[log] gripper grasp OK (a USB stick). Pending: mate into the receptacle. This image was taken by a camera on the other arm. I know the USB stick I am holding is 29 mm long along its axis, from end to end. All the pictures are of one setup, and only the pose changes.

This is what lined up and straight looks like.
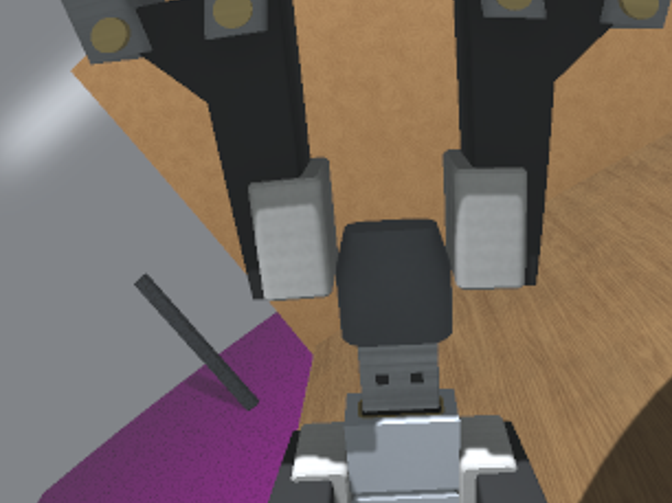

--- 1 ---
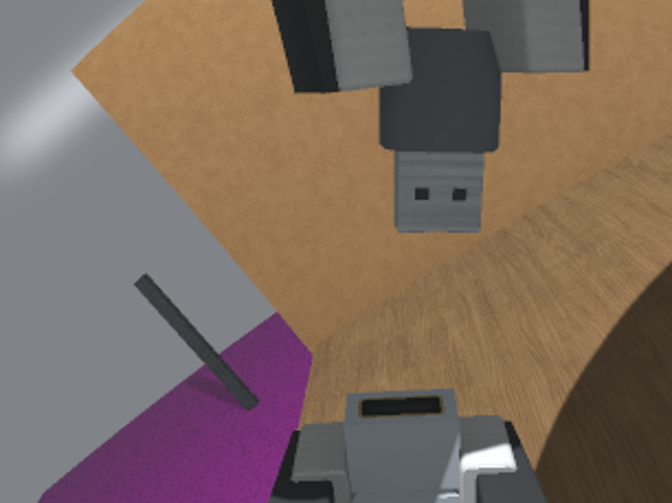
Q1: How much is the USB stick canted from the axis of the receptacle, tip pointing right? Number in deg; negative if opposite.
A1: -4

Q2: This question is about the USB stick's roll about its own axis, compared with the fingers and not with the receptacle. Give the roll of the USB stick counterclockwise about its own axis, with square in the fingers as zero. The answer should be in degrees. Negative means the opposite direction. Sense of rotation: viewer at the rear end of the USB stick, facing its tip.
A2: -15

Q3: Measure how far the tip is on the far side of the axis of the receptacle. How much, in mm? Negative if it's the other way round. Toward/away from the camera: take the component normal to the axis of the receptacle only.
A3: 4

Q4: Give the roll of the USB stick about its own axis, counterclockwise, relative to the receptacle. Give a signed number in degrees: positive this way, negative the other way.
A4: 6

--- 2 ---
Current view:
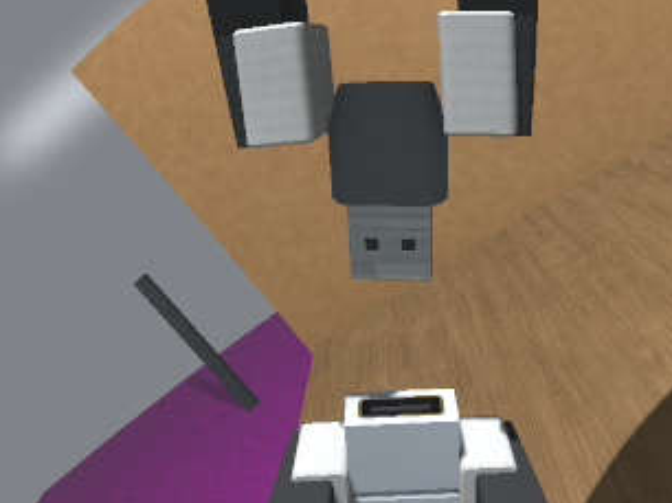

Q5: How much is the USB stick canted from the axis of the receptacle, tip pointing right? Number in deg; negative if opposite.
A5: -2

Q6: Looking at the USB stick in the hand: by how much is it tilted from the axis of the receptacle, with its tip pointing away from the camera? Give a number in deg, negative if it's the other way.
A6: 2

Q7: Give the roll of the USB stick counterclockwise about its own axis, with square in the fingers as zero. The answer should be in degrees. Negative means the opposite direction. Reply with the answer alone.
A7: 0

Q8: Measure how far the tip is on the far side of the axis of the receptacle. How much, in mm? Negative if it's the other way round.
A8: 5

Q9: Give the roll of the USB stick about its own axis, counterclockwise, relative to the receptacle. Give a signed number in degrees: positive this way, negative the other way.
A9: -7

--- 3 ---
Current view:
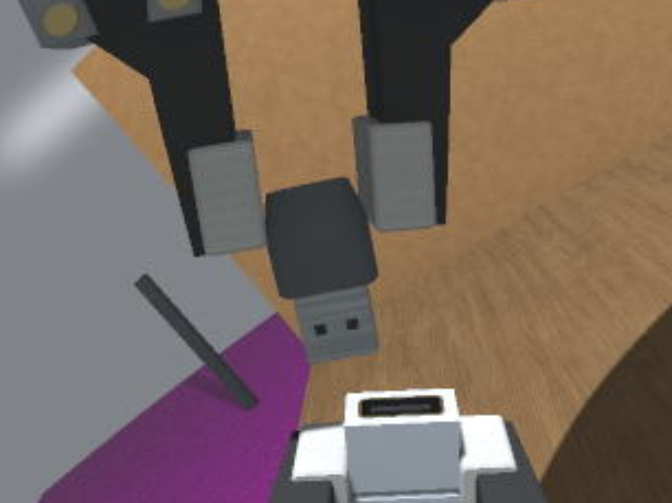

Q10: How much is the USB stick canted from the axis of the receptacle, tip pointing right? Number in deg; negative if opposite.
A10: 7

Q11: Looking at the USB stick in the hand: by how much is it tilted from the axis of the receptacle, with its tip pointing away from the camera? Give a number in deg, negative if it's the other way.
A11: -6

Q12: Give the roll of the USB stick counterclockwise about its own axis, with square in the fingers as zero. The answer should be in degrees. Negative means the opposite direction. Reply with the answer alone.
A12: -11

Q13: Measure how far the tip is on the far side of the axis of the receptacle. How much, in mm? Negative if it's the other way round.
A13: 10

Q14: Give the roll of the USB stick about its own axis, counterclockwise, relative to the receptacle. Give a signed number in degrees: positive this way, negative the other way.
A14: 0

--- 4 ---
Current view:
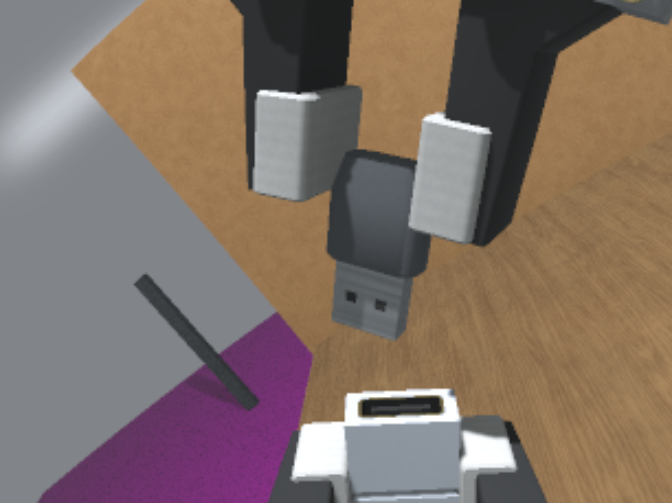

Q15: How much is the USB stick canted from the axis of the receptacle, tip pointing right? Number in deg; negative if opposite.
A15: -10

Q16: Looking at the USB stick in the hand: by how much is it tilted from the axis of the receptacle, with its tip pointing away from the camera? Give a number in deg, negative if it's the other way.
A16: 5

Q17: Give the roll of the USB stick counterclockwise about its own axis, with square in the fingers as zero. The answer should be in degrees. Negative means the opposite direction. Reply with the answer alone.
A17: 0

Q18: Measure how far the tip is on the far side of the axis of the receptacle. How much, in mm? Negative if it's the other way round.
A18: 12

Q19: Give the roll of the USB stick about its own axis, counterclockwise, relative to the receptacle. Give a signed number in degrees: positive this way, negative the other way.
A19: -25

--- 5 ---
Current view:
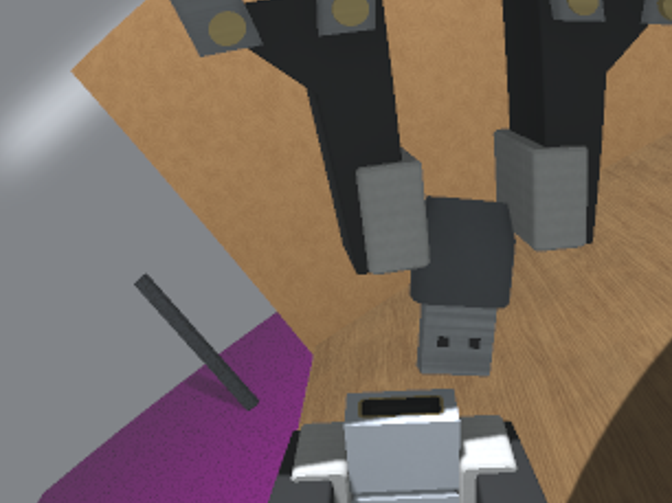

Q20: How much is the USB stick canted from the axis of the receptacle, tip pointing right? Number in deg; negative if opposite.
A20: -6

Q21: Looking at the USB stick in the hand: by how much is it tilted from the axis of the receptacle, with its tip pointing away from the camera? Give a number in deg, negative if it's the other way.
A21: -11

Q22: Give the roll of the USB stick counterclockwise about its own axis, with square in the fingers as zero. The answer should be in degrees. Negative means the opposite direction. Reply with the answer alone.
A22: -3

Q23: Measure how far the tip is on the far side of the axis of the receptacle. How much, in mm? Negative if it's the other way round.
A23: 9

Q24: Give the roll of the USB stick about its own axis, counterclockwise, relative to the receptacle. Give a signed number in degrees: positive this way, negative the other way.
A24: 6

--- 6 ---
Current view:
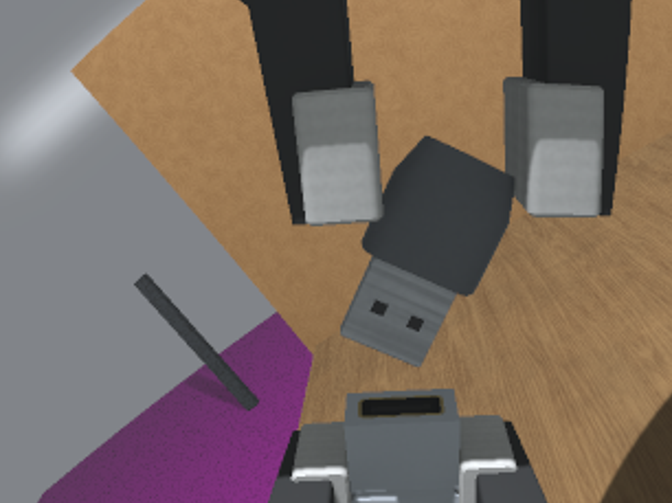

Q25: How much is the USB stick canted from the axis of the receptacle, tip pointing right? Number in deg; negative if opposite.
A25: -28

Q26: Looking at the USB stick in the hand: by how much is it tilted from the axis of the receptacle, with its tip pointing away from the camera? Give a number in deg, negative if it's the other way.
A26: -7

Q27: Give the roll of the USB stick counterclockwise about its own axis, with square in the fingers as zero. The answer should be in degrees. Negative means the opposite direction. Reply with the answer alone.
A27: 2

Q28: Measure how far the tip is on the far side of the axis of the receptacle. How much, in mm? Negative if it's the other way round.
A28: -7

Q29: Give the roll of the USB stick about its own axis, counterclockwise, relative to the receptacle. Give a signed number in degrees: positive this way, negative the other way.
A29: 0

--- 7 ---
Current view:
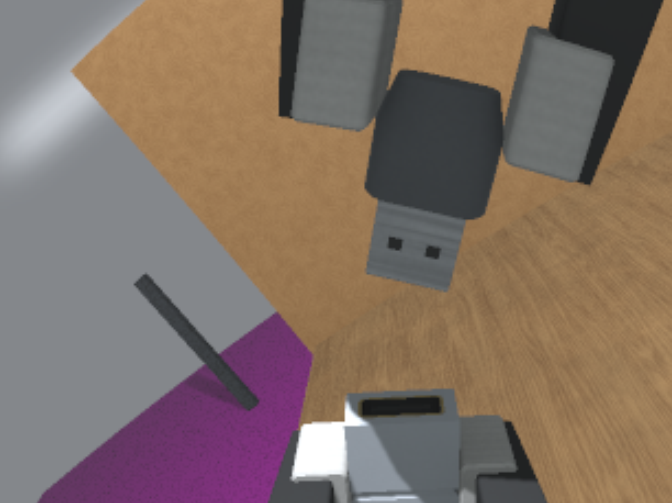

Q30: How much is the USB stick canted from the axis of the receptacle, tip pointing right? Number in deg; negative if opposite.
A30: -13

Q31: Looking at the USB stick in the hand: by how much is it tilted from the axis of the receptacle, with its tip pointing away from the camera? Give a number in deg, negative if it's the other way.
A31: 8

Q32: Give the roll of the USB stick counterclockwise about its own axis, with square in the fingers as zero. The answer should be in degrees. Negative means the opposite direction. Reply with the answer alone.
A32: 0

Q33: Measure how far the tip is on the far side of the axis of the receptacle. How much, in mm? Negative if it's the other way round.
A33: 0

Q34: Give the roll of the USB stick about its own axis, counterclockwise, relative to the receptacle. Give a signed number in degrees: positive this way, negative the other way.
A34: -9
